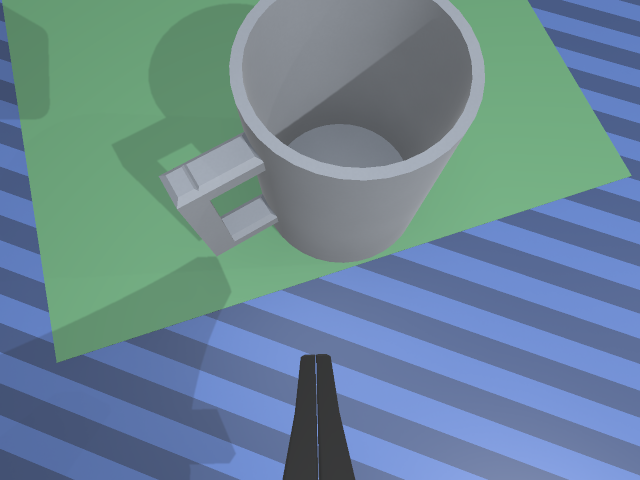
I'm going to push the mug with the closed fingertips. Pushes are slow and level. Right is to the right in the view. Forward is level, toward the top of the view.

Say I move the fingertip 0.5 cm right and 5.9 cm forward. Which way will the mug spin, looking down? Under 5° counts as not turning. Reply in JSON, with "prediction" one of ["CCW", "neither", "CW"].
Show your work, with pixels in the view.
The push goes from (315, 367) to (331, 163).
In the view, it goes mostly up.
The center of mass is at (331, 157). Projected to the push's height, it's at (335, 110).
The push's line passes through the center of mass.
Pushing up, through the center of mass, slides it with almost no turn.
Answer: {"prediction": "neither"}
